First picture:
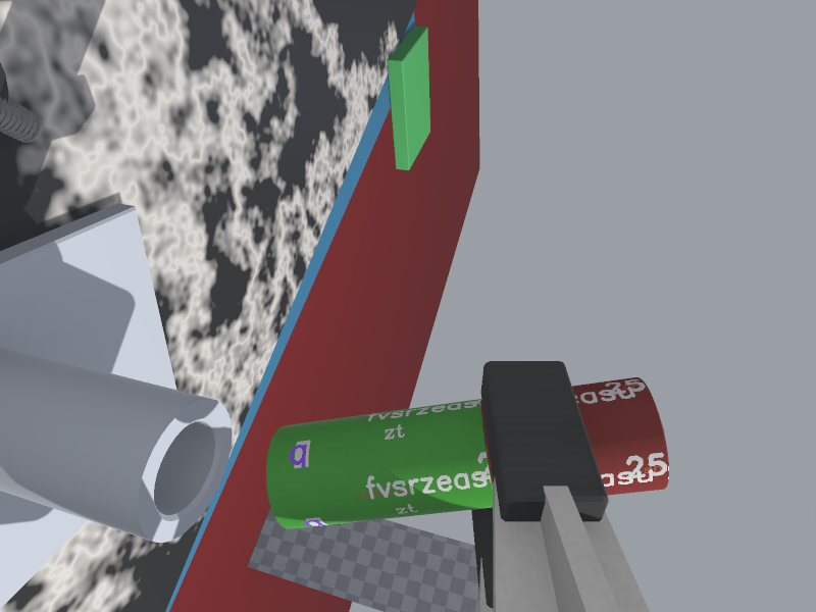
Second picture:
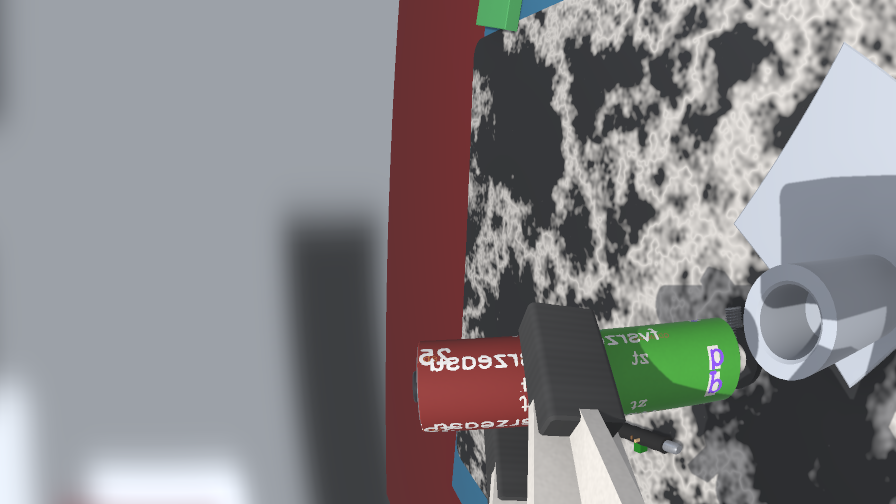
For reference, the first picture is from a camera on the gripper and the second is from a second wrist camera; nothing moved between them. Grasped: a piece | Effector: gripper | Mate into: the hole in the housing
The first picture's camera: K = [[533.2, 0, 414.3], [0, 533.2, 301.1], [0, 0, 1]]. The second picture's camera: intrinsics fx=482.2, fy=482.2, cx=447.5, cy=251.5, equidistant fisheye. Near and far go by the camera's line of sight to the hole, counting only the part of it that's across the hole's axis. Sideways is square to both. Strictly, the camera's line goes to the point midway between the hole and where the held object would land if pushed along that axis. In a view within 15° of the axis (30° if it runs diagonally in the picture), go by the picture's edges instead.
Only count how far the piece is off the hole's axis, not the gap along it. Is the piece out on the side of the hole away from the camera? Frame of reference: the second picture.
Yes
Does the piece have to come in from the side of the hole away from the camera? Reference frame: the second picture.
Yes
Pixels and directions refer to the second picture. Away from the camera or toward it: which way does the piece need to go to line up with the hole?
toward
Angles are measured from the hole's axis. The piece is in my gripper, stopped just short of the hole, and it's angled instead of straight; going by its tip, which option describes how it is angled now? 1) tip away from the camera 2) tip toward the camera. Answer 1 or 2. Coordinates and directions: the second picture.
2
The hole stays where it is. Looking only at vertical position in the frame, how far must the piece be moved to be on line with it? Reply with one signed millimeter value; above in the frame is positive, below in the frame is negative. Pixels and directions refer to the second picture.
+4 mm
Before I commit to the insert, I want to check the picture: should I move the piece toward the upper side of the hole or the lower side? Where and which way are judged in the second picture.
Move it toward the upper side in the picture.
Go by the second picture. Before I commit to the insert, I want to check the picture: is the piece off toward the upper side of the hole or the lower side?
It's off toward the lower side in the picture.
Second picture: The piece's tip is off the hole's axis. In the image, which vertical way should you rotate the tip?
Up
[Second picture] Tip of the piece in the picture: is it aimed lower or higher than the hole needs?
lower
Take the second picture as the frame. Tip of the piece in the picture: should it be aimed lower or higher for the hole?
higher
